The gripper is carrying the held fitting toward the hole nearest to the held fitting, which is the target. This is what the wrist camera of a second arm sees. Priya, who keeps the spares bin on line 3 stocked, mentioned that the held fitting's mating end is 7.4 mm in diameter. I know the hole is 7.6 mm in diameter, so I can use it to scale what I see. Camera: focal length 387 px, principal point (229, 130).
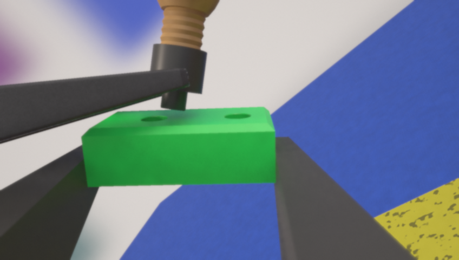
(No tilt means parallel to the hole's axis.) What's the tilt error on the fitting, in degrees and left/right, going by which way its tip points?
12° left
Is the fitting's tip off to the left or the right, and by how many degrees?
The left, 12°
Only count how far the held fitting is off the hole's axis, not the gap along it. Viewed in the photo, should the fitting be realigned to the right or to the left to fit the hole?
Left
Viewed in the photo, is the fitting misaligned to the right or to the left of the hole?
Right
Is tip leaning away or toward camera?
toward
